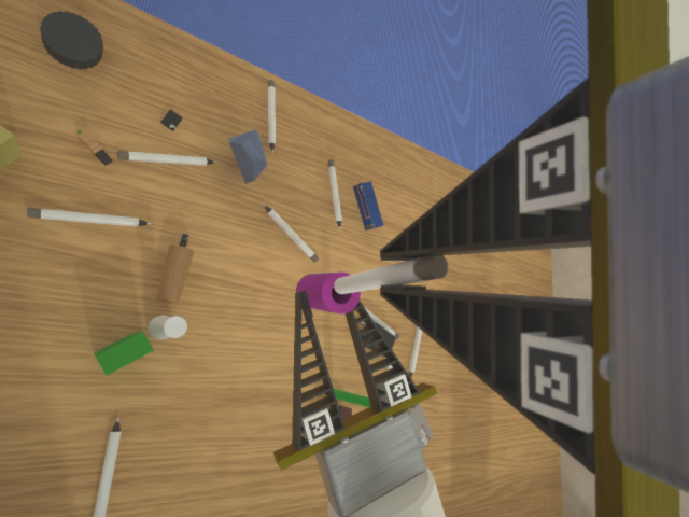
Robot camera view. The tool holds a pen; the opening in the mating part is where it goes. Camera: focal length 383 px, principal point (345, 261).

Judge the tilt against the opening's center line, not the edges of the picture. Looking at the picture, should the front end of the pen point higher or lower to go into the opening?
higher
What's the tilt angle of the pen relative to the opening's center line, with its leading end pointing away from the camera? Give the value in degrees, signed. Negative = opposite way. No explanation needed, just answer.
0
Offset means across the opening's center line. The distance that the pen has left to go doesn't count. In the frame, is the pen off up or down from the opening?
up
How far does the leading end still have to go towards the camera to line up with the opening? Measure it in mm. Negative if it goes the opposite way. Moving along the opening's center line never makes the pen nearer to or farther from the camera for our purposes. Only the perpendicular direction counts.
-6
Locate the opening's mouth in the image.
(341, 292)
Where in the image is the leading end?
(333, 287)
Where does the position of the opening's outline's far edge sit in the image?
(351, 293)
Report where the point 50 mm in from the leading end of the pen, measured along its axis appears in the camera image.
(373, 279)
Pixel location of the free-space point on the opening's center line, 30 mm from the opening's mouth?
(363, 294)
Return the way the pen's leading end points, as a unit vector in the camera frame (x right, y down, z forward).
[-0.40, 0.14, 0.90]
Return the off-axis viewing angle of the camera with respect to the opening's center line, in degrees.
23°
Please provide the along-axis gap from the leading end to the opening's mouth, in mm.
1 mm
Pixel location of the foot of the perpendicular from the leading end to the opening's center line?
(342, 293)
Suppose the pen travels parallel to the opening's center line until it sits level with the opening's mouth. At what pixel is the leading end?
(332, 287)
